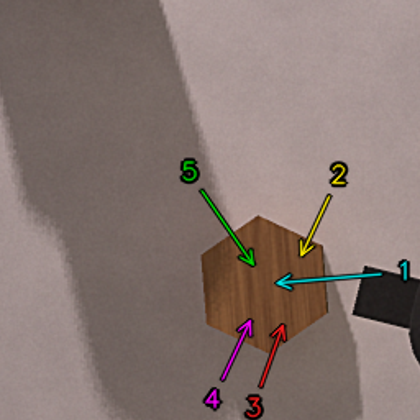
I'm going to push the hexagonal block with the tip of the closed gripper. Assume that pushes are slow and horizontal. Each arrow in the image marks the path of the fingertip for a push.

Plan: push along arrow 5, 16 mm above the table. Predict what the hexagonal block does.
It slides along with almost no turn.
